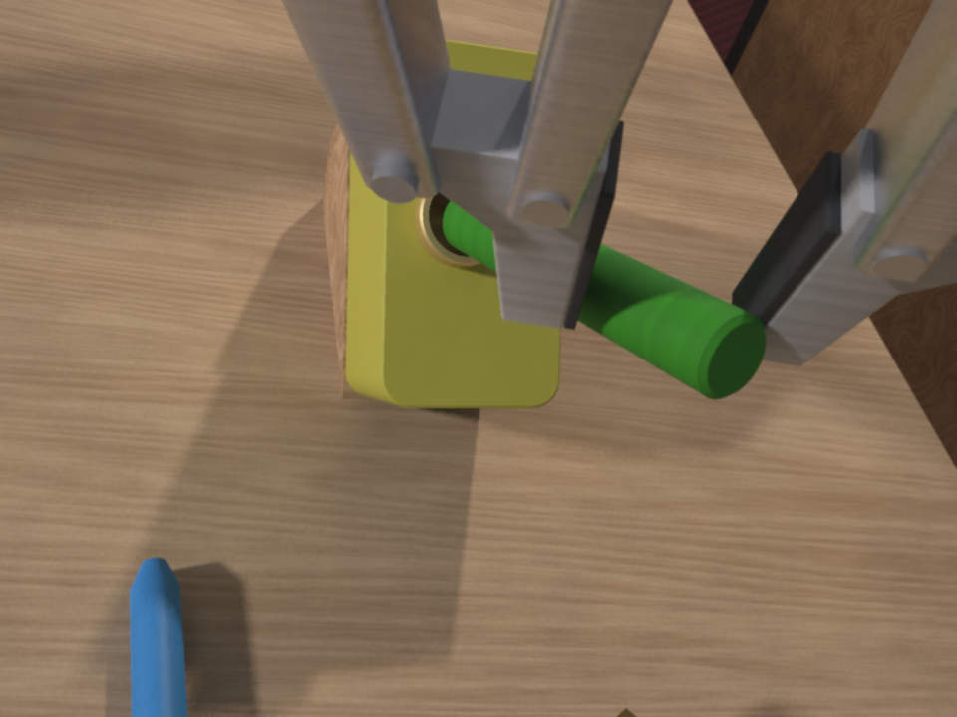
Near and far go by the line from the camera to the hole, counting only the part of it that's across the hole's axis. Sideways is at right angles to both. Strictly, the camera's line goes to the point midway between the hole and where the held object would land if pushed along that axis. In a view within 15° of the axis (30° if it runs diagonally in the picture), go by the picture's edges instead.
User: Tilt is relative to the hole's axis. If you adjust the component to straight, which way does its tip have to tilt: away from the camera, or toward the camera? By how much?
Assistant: Away from the camera, 2 degrees

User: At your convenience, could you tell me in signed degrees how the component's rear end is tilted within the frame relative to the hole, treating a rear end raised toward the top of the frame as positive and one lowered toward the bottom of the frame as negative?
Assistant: -29°

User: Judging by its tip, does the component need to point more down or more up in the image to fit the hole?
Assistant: down

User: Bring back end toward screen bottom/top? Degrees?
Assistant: Toward screen top, 29°

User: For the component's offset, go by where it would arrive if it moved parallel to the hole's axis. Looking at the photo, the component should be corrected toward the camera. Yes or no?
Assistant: No

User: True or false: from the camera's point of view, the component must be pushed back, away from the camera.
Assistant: True
